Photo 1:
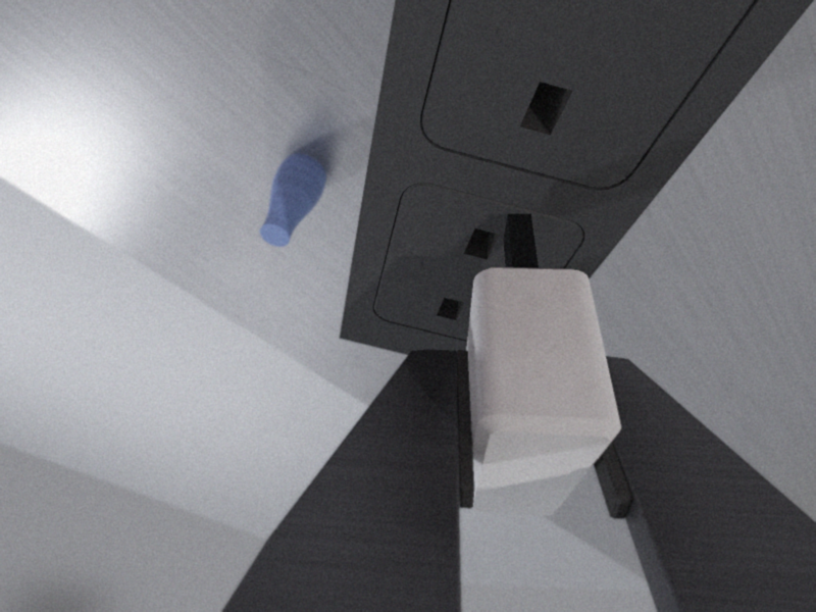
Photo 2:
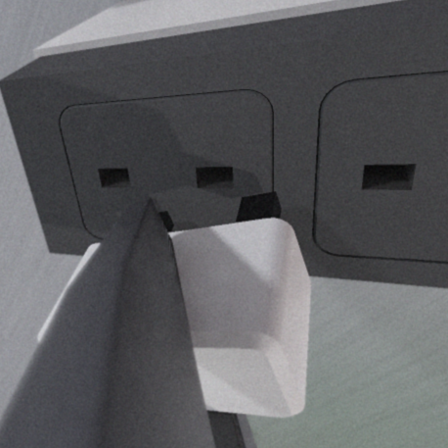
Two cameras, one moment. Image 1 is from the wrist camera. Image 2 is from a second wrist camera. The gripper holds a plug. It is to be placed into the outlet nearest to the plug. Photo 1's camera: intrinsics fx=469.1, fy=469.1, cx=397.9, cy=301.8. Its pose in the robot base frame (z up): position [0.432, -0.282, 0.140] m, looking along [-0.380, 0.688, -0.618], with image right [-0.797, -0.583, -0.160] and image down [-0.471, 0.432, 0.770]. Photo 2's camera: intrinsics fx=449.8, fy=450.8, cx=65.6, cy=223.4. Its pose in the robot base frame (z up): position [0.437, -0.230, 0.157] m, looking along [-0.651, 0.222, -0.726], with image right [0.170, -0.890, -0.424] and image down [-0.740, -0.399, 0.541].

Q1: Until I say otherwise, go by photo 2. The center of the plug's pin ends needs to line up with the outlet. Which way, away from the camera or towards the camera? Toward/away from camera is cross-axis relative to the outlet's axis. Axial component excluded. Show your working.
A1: Photo 2: leading end at [206, 210], outlet at [161, 177]
Photo 1: leading end at [508, 266], outlet at [464, 279]
Let g be the gap along the axis, d the offset away from photo 2's camera, and s the offset to the right in photo 2
s ≈ 11.3 mm
In photo 2 it looks 1.5 mm out along the axis: 0.53 g + 0.84 d - 0.09 s = 1.5
In photo 1 it looks 8.3 mm across the axis (right is positive): 0.76 d + 0.65 s = 8.3
Solving: g = 2.8 mm, d = 1.3 mm
Answer: towards
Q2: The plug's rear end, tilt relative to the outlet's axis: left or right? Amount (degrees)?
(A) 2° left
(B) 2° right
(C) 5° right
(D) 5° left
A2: B
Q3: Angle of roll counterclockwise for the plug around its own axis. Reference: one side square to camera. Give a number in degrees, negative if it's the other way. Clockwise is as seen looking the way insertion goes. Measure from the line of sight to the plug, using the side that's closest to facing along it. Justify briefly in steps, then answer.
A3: Across its leading end, its midline runs from [145, 220] to [279, 198]
Square to the camera, that would run from [141, 191] to [277, 231]
So it's rolled about 33° counterclockwise
Answer: +33
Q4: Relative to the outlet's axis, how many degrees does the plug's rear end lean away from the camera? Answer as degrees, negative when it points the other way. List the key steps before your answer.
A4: Leading end at [206, 210]
20 mm back along its center line: [184, 276]
If it were straight, that would be at [184, 269]
The difference has a component of 6.5 px away from the camera
At about 4.25 px/mm, that's 6.5 / 4.25 = 1.5 mm
Its rear end leans asin(1.5 / 20) = 4° that way, so its leading end points towards the camera
Answer: +4
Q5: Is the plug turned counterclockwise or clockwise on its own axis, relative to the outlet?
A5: counterclockwise
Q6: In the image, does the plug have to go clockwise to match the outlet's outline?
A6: Yes.
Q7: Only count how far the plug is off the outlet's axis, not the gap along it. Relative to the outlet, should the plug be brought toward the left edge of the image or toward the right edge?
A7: It should be brought toward the left edge.
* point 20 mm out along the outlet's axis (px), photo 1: [456, 358]
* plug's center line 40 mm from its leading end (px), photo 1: [526, 472]
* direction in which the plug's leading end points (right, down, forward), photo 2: [0.41, -0.61, 0.68]
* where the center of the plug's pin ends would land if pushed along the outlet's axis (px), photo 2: [208, 204]
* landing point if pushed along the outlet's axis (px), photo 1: [508, 257]
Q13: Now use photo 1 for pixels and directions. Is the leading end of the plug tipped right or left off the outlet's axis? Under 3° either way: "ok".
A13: left
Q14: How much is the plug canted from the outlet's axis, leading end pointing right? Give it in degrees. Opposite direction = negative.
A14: -4
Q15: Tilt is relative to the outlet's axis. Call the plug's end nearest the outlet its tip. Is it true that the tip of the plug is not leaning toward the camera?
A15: No
